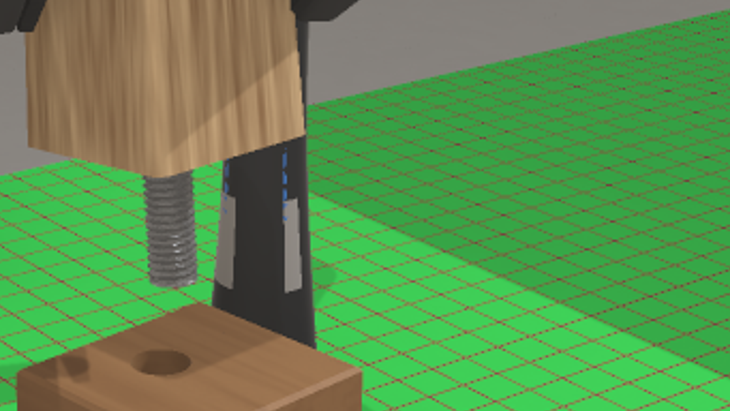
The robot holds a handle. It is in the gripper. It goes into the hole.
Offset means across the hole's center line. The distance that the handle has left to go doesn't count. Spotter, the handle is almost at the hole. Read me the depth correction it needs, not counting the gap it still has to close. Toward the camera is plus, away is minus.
+3 mm
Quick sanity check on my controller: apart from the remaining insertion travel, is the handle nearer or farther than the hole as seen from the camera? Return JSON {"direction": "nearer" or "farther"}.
{"direction": "farther"}
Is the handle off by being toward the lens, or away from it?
Away from the lens, 3 mm.
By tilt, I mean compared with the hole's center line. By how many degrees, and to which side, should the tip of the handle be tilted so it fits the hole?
3° to the left
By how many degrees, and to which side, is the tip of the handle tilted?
3° to the right
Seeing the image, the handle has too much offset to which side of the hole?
The right
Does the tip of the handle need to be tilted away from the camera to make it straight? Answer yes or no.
yes
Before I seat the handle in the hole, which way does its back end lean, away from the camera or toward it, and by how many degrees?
Away from the camera, by 4 degrees.
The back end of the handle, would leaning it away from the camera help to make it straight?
No
